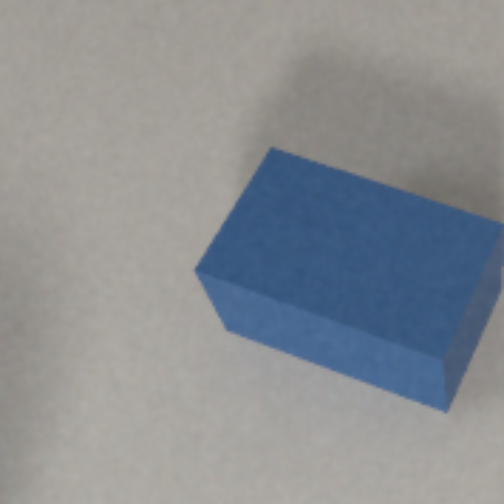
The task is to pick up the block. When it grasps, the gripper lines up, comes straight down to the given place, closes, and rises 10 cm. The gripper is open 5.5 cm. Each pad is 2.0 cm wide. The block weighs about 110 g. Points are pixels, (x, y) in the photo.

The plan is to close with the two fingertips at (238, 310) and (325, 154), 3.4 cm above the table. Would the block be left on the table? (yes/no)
no
